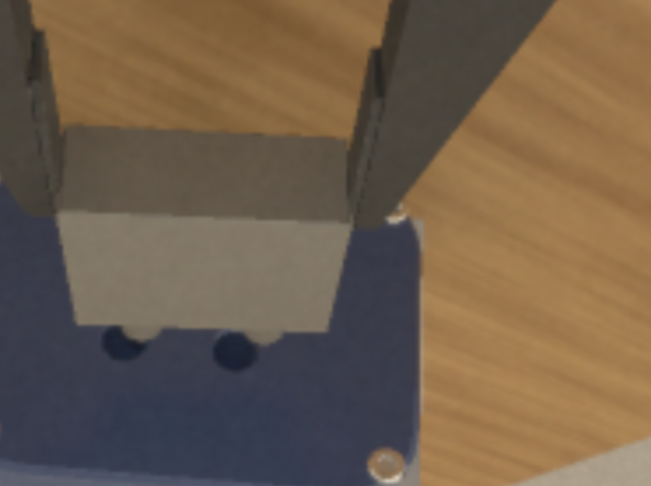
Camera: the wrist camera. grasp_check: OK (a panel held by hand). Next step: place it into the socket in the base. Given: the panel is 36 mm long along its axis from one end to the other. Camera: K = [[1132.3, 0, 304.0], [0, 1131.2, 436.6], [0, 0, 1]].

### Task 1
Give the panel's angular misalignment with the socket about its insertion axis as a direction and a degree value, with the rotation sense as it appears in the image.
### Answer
anticlockwise 3.6 deg
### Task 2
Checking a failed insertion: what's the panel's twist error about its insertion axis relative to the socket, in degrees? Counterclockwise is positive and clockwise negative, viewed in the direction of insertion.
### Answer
3.6°
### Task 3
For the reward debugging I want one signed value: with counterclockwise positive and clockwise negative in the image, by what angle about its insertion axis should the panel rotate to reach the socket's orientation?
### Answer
-3.6°
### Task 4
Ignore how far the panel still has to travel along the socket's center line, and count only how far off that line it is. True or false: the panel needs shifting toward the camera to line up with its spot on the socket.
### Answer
False
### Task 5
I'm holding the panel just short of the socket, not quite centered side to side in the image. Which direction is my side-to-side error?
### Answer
Rightward.
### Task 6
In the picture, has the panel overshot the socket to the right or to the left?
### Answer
It has overshot to the right.
